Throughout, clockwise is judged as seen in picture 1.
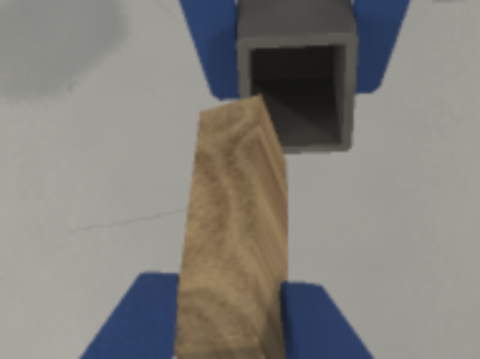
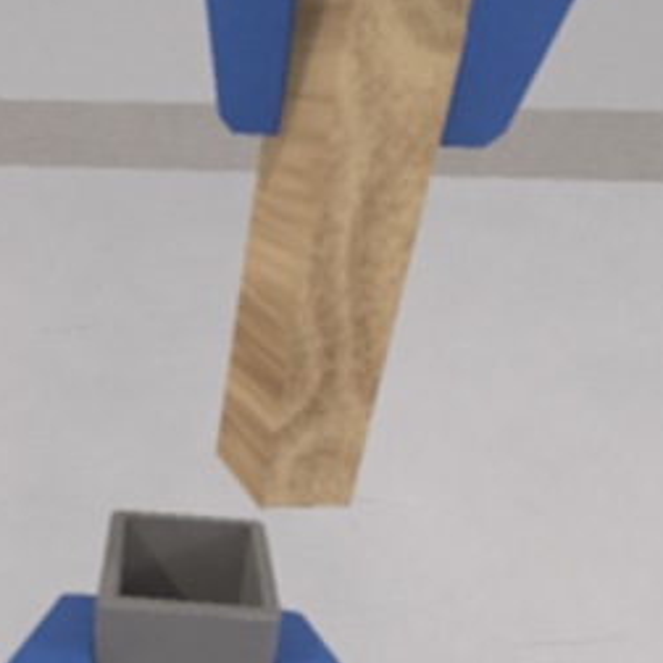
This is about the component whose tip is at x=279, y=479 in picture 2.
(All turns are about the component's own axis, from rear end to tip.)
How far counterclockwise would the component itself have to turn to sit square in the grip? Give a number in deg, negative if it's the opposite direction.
-24
